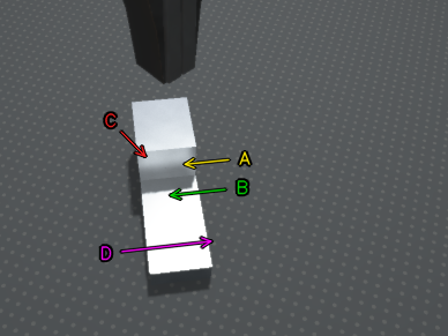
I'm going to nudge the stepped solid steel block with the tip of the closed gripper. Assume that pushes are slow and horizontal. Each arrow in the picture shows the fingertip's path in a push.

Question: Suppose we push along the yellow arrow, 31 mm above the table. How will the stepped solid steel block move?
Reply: It slides along with almost no turn.
